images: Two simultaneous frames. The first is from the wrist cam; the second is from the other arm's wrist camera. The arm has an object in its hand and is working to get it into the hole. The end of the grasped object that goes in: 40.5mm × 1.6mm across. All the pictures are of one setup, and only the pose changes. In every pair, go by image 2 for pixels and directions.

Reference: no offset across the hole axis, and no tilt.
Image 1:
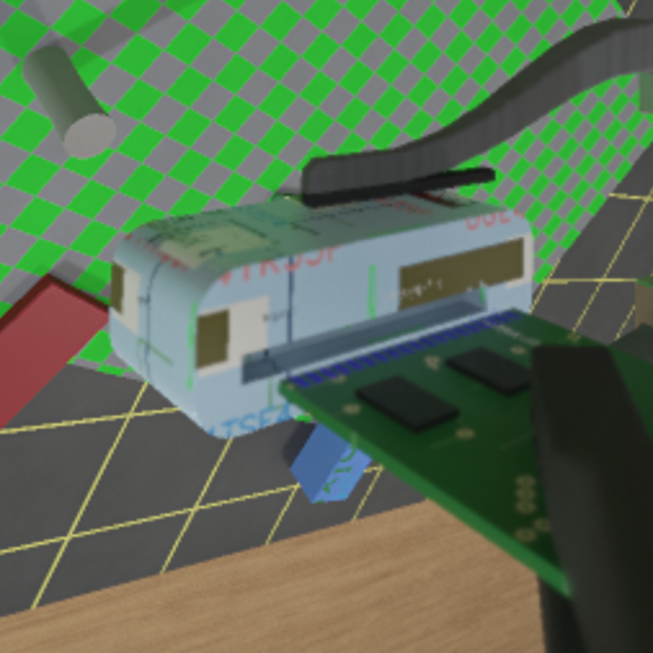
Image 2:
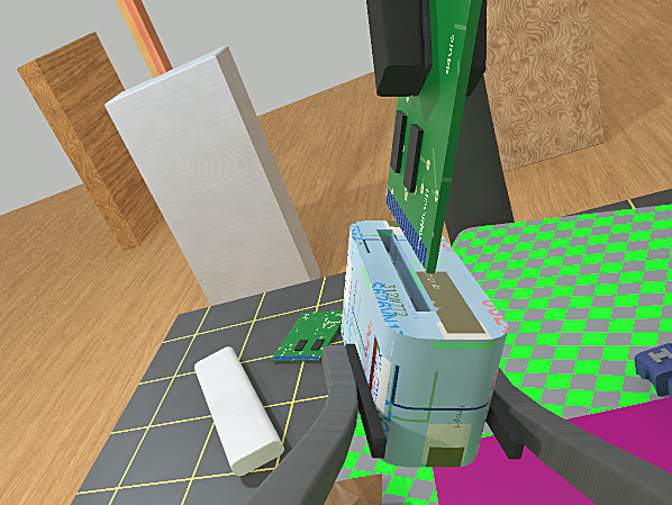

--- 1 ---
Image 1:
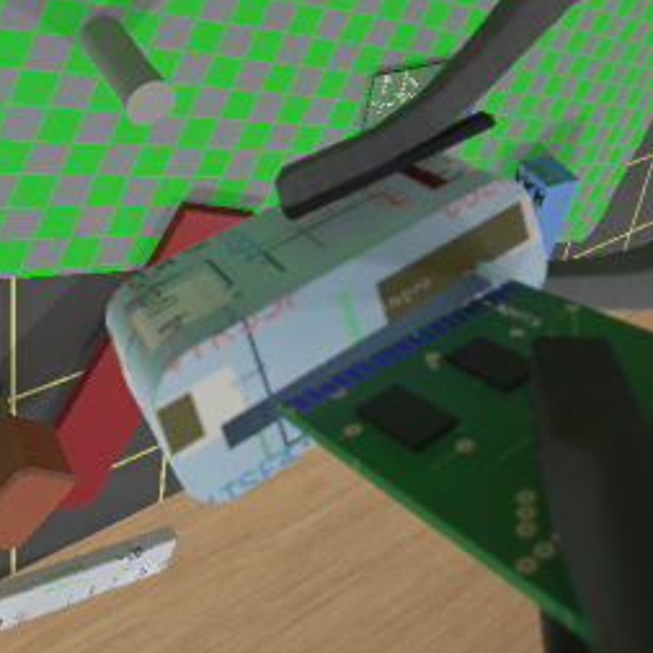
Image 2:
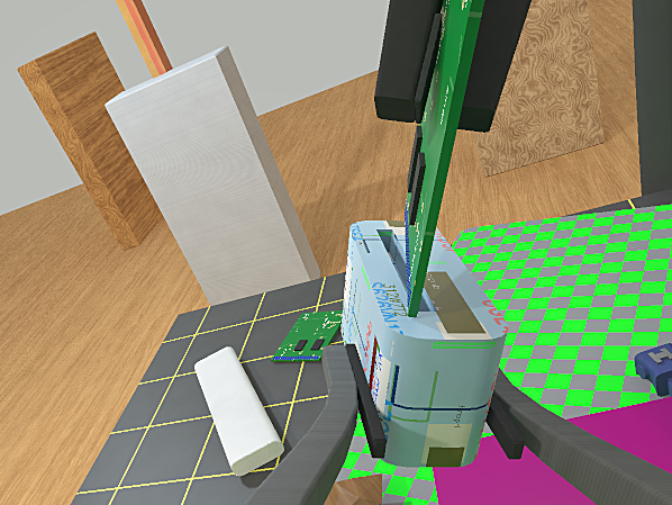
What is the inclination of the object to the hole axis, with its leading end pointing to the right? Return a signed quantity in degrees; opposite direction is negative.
-2.0
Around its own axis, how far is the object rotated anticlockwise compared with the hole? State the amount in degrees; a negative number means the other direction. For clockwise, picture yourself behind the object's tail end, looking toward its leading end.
-9.6
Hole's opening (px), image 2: (402, 264)
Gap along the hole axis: 0.003 m
